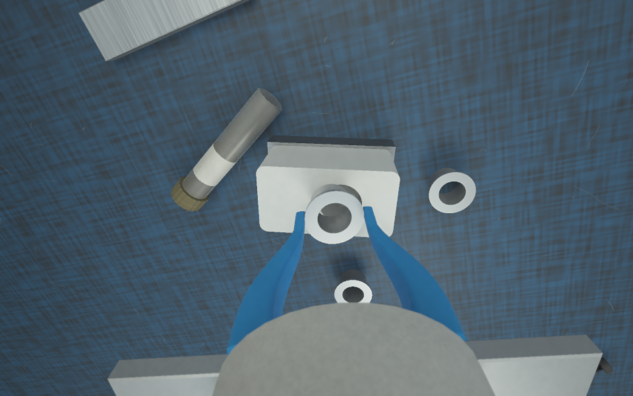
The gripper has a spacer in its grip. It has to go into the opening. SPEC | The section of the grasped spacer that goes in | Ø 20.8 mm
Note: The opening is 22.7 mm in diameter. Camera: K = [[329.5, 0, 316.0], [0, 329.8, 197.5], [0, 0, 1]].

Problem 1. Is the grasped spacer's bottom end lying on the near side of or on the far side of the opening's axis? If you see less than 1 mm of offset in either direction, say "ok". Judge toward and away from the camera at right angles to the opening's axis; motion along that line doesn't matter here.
Near side

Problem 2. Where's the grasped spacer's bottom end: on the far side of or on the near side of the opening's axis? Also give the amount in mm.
Near side, 2.9 mm

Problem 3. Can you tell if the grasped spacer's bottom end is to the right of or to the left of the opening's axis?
Left

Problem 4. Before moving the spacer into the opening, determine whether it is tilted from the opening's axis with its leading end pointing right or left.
Left

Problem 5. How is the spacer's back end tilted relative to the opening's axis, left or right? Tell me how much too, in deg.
Right, 9 degrees

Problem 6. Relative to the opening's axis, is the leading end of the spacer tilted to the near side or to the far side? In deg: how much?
Far side, 1 degree
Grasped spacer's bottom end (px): [330, 202]
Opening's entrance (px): [340, 204]
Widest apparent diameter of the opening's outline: 43 px
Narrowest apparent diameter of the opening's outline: 38 px
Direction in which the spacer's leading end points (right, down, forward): [-0.08, -0.42, 0.90]
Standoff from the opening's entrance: 4.8 mm
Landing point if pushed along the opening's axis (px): [330, 198]
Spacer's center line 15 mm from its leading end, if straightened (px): [328, 216]
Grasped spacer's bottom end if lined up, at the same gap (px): [340, 208]
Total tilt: 9 degrees
